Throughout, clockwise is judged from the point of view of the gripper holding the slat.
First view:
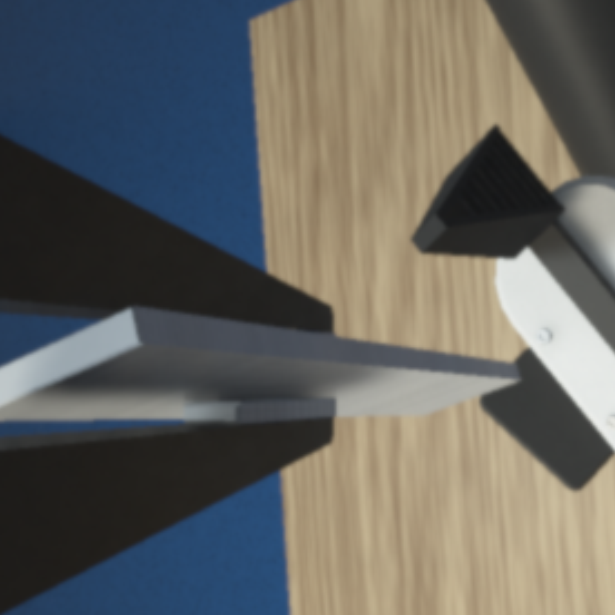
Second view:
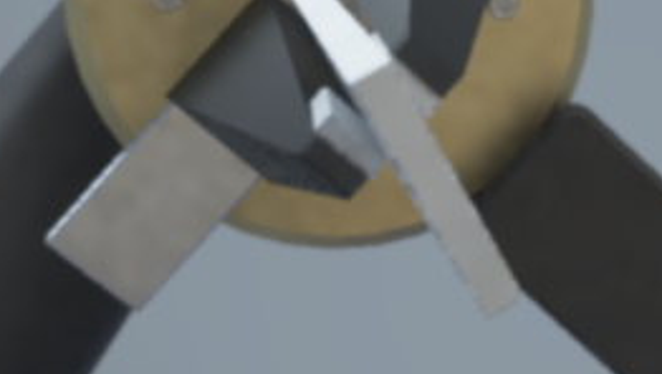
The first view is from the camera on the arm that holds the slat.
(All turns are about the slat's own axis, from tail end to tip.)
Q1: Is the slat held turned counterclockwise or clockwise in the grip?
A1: Counterclockwise
